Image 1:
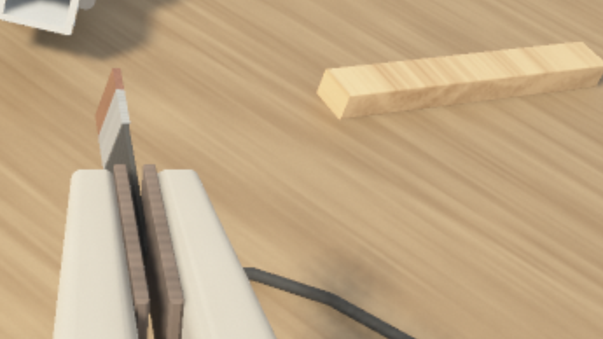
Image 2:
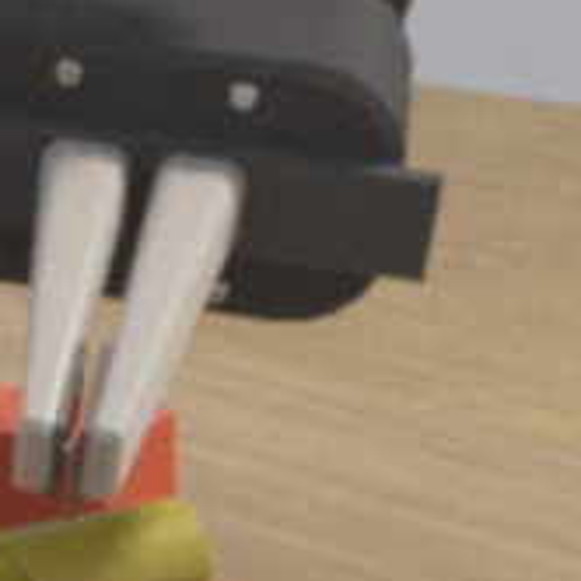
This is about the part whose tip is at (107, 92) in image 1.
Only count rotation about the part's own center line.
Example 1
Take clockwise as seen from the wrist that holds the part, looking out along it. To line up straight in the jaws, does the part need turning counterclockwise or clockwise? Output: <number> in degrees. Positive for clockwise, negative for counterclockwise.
-10
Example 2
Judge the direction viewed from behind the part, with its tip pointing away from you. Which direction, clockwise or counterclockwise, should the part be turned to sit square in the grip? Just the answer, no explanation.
counterclockwise
